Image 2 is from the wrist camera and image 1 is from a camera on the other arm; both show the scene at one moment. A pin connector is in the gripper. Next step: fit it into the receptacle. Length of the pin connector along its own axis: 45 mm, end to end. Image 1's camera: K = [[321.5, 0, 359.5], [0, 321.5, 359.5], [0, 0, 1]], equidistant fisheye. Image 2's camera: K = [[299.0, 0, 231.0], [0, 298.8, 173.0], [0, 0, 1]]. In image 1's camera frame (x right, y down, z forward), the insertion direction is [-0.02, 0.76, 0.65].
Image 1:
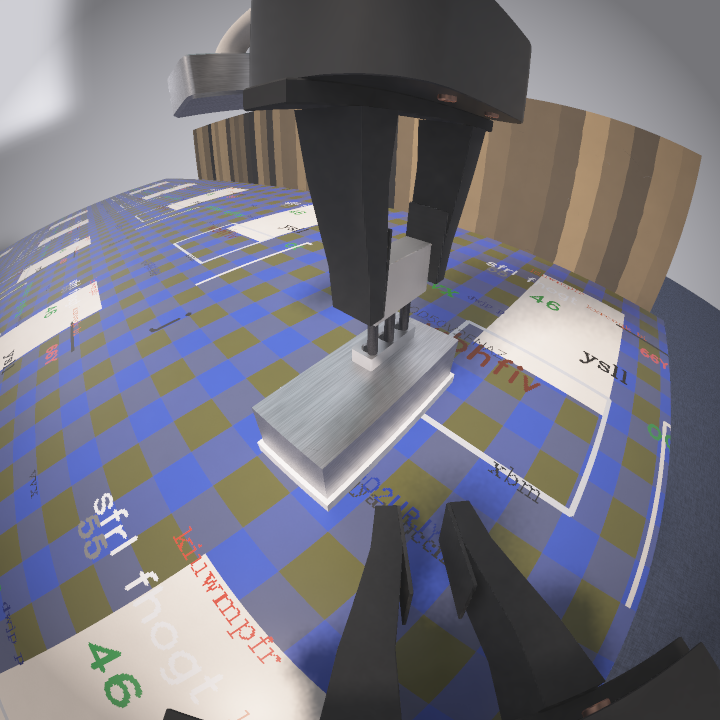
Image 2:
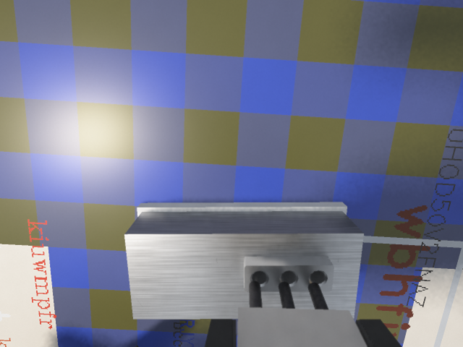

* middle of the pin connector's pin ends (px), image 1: (388,339)
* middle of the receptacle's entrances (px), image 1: (385,336)
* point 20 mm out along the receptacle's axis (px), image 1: (388,300)
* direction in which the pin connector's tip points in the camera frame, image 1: [0.01, 0.74, 0.67]
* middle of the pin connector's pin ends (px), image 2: (284,286)
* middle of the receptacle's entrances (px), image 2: (288,278)
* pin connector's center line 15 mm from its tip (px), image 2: (289,312)
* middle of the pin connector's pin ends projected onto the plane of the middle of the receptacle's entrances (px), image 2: (283,285)
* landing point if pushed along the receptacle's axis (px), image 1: (388,340)
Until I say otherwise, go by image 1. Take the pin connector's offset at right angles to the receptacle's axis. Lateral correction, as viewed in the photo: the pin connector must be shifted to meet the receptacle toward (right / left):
Left
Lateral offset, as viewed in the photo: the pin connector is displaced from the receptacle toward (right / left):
Right
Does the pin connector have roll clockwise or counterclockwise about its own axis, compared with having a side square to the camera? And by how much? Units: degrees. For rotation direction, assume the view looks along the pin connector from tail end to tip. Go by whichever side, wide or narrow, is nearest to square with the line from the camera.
clockwise, 35°
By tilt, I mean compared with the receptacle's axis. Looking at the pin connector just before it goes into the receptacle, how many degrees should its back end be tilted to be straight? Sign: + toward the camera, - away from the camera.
-2°
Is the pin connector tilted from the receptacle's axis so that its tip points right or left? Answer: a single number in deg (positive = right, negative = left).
1
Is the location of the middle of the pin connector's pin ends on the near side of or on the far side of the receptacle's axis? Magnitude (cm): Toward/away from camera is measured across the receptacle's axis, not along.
near side, 0.3 cm
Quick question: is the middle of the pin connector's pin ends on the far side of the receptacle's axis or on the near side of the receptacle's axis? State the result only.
near side
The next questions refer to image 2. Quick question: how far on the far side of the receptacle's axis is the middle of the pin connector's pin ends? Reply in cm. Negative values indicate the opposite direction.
0.3
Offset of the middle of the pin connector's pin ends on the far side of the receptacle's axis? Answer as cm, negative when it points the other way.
0.3
